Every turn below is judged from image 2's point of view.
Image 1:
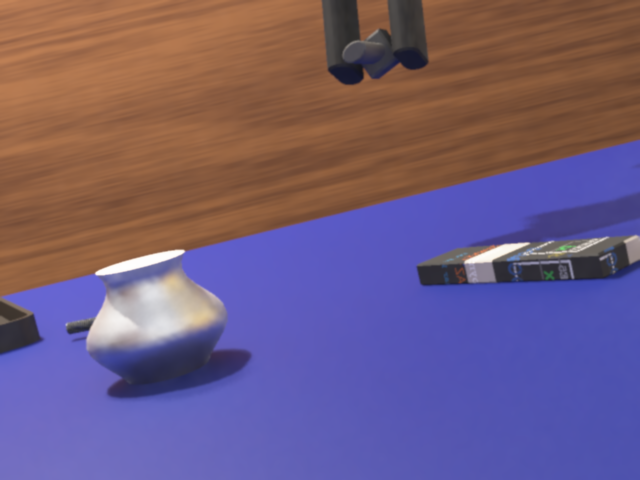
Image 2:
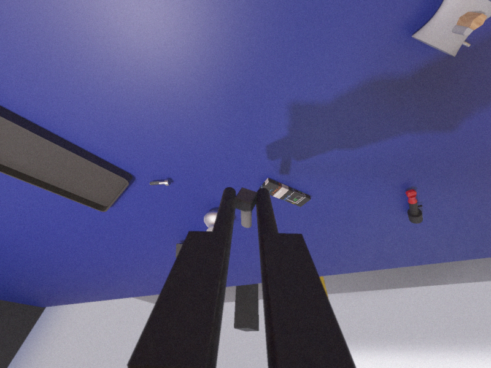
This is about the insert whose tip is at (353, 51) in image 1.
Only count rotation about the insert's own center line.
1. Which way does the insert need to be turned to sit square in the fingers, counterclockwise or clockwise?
Counterclockwise
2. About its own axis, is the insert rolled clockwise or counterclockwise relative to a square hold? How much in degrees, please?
Clockwise, 23.8 degrees
